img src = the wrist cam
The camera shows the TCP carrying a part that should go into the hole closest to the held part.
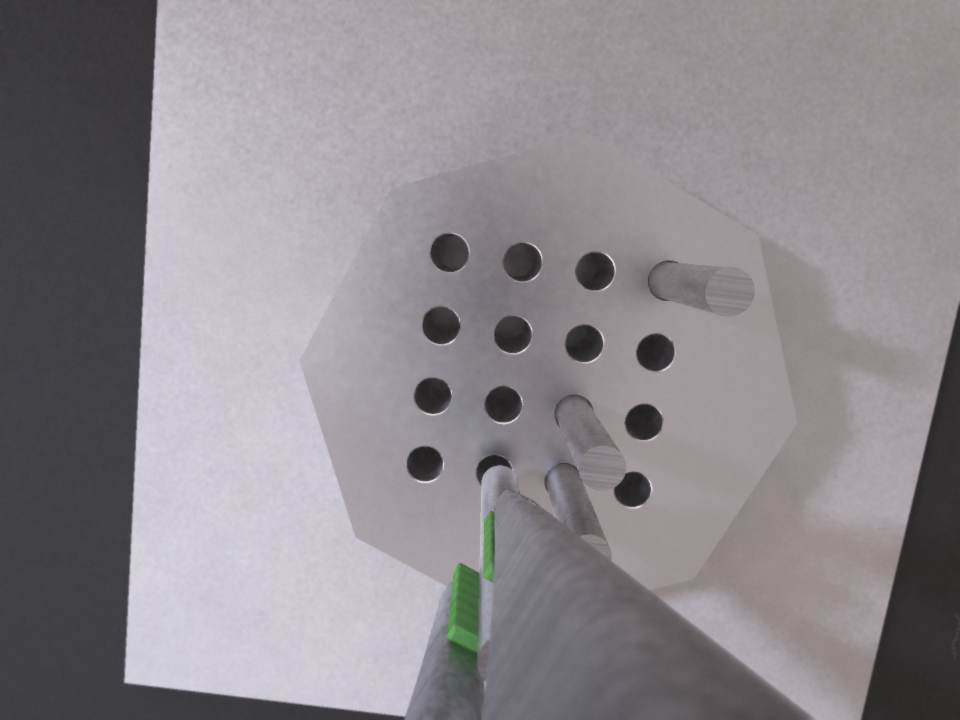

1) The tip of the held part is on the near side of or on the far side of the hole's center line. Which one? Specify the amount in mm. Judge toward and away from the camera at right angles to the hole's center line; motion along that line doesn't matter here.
Near side, 0.3 mm
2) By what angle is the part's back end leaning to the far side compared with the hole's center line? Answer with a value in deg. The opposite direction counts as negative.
0
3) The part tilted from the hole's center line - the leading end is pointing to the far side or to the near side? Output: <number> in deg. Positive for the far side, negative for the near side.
0
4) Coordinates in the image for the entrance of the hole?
(494, 473)
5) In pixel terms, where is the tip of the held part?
(499, 483)
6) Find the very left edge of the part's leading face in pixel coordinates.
(481, 484)
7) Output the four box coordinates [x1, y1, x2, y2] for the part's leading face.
[481, 465, 518, 500]
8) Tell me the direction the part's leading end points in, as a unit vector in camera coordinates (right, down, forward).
[0.01, -0.18, 0.98]
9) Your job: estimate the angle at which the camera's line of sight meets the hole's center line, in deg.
18°
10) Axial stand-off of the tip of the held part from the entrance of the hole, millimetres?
7.4 mm
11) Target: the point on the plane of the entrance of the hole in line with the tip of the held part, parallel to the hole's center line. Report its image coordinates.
(499, 471)
